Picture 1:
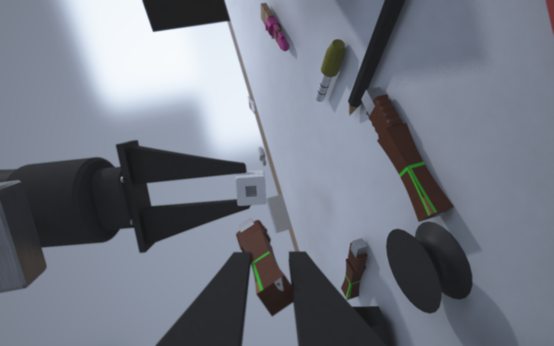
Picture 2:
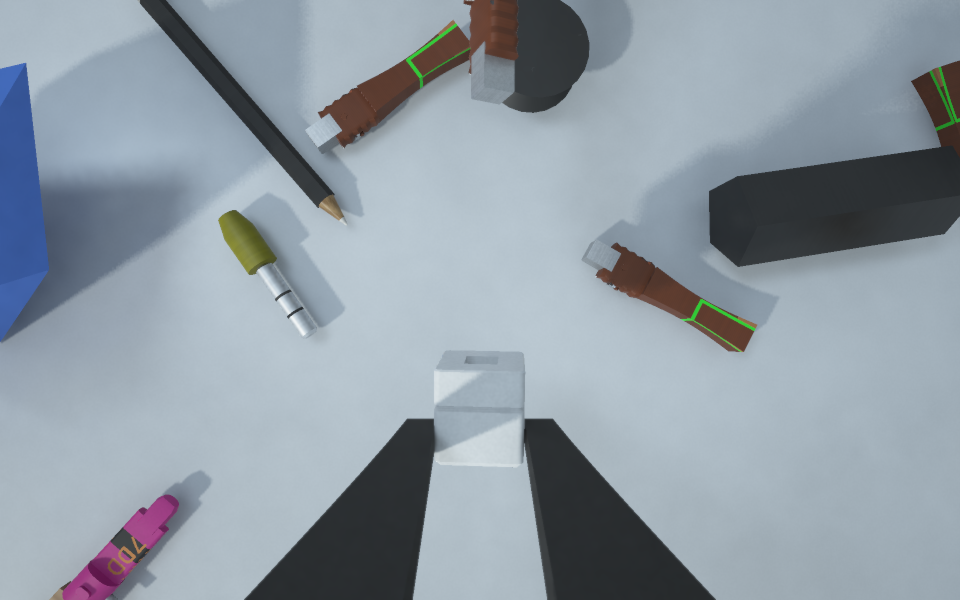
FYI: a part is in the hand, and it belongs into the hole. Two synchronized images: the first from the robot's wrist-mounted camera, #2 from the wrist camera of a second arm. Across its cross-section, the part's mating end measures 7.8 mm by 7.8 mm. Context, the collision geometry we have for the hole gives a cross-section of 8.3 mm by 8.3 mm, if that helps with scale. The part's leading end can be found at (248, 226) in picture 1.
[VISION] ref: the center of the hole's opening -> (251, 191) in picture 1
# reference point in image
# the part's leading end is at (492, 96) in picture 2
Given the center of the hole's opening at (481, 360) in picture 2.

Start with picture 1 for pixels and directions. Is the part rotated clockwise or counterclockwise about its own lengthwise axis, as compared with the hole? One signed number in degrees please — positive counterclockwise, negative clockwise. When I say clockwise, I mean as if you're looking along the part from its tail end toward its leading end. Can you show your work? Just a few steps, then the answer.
Across its leading end, its midline runs from (242, 230) to (254, 222)
Matched to the hole, that would run from (241, 227) to (255, 225)
So it's rolled about 27° counterclockwise
Answer: 27
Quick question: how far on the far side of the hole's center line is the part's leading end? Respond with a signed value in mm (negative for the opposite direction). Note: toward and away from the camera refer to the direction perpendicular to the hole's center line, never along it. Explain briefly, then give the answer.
Picture 1: leading end at (248, 226), hole at (251, 191)
Picture 2: leading end at (492, 96), hole at (481, 360)
Let g be the gap along the axis, d the offset away from picture 1's camera, and s the offset to the right in picture 1
s ≈ 0.2 mm
In picture 1 it looks 19.3 mm out along the axis: 0.27 g + 0.96 d = 19.3
In picture 2 it looks 62.4 mm out along the axis: 0.97 g - 0.05 d + 0.23 s = 62.4
Solving: g = 64.4 mm, d = 2.0 mm
Answer: 2.0
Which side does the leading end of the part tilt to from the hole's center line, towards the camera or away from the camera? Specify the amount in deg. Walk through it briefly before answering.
Leading end at (248, 226)
50 mm back along its center line: (267, 271)
If it were straight, that would be at (243, 274)
The difference has a component of 3.8 px towards the camera
At about 2.3 px/mm, that's 3.8 / 2.3 = 1.7 mm
Its tail end leans asin(1.7 / 50) = 2° that way, so its leading end points away from the camera
Answer: Away, 2°
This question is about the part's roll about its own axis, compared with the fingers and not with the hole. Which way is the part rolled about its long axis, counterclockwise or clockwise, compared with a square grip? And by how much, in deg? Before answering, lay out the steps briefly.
Across its leading end, its midline runs from (242, 230) to (254, 222)
Square in the fingers, that would run from (241, 227) to (255, 226)
So it's rolled about 30° counterclockwise
Answer: Counterclockwise, 30°
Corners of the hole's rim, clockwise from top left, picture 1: (245, 186), (256, 185), (257, 196), (245, 197)
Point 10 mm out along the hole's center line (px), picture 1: (250, 195)
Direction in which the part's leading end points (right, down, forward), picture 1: [-0.24, -0.20, 0.95]
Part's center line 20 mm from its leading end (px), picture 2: (493, 14)
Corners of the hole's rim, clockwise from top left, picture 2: (466, 355), (498, 356), (497, 364), (463, 363)
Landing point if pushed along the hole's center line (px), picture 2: (489, 360)
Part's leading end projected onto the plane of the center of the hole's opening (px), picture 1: (251, 194)
